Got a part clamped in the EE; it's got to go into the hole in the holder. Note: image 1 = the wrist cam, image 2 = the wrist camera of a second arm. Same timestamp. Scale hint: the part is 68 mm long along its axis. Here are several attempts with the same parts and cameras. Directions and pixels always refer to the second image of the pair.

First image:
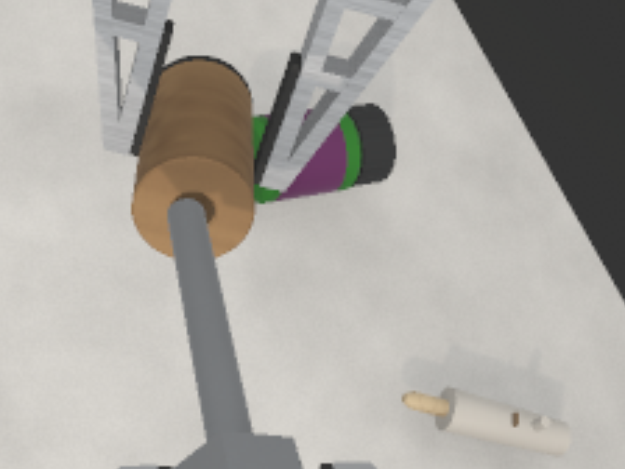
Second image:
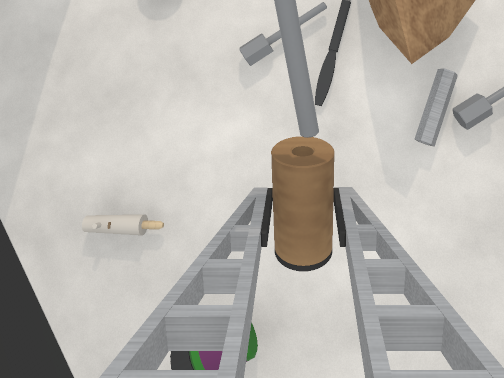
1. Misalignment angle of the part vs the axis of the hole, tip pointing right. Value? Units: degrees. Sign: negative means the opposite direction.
+10
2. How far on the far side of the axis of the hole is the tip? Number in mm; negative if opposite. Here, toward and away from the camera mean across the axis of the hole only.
-4.2
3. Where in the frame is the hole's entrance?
[302, 150]
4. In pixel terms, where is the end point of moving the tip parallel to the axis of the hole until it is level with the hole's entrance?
[309, 157]

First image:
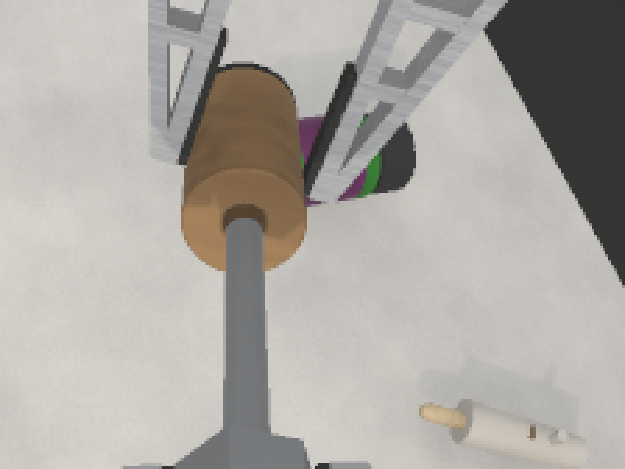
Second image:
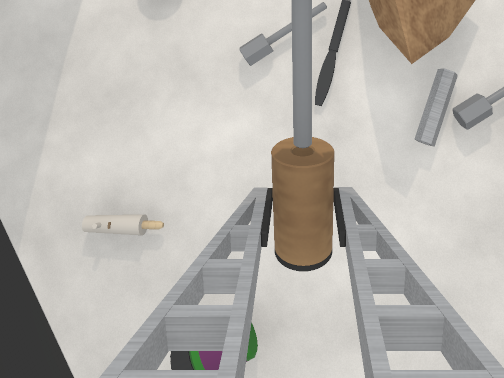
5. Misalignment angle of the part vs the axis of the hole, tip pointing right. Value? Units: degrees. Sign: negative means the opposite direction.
0
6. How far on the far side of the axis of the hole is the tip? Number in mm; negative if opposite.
0.0
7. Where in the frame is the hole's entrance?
[302, 150]
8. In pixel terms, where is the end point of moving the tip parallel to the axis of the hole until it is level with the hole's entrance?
[302, 150]

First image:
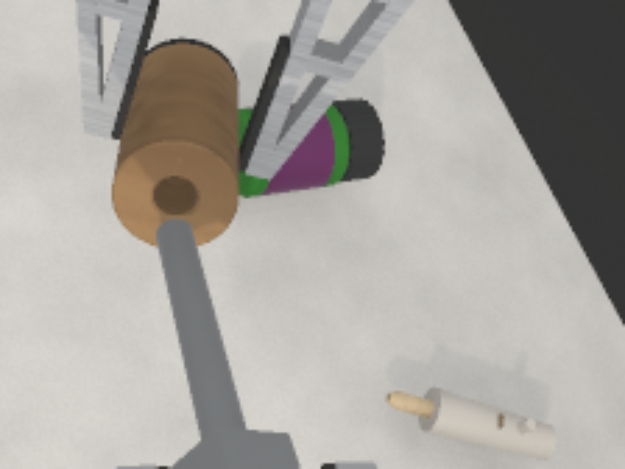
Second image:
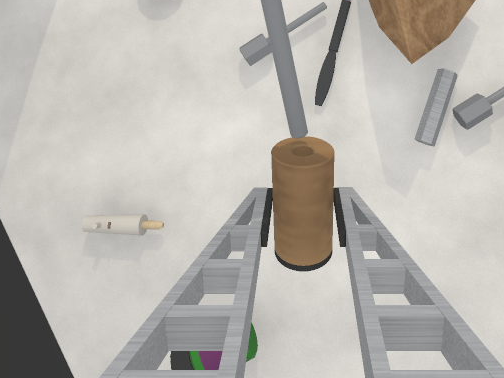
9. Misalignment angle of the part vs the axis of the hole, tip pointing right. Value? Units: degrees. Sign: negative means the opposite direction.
+10
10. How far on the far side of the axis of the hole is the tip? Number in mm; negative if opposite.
+3.7
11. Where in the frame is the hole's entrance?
[302, 150]
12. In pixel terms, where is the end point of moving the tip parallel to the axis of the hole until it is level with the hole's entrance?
[299, 144]
